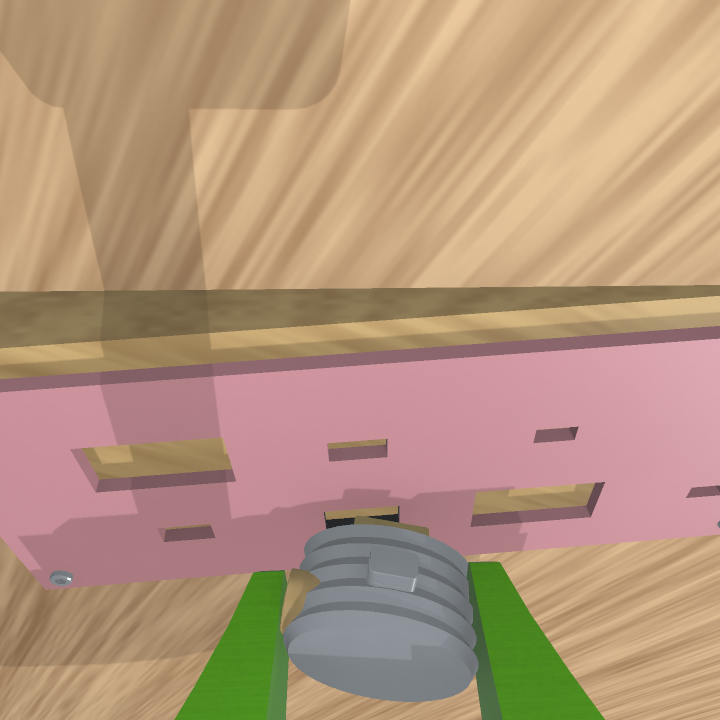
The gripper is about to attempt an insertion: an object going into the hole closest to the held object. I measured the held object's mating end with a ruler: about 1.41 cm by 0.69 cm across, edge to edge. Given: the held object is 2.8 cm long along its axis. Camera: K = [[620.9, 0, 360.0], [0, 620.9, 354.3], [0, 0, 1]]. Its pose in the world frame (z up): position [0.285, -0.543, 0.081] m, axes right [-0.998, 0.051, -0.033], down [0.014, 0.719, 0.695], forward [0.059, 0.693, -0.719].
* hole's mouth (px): (362, 519)
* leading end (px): (389, 534)
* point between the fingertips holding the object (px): (377, 582)
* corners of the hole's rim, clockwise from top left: (323, 511), (399, 505), (399, 526), (326, 531)
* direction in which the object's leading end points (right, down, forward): [0.10, -0.46, 0.89]
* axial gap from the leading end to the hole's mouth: 3.5 mm
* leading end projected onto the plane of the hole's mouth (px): (387, 518)
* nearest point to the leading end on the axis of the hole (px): (363, 535)
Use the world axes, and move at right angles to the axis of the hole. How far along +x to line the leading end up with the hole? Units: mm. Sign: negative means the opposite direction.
+4.9
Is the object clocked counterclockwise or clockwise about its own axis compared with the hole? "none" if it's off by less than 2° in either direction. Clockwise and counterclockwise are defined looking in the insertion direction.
clockwise
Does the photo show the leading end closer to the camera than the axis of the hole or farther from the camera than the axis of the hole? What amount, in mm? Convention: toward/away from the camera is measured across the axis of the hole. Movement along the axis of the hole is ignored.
farther, 0.5 mm
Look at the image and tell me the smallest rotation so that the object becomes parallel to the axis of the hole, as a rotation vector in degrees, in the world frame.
[-17, -9, -2]
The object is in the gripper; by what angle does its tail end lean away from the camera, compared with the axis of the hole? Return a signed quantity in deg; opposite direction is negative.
-17
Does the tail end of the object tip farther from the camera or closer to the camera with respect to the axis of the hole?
closer
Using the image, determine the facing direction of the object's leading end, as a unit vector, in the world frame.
[-0.05, 0.29, -0.96]
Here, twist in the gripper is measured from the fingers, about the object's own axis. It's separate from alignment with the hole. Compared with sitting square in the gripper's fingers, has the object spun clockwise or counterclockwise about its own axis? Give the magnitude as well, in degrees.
clockwise, 10°
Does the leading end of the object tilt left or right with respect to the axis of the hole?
right
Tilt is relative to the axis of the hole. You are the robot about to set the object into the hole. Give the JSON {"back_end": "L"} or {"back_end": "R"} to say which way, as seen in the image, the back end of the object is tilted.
{"back_end": "L"}
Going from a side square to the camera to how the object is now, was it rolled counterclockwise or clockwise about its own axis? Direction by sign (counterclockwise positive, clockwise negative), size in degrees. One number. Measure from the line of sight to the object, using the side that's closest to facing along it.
-5
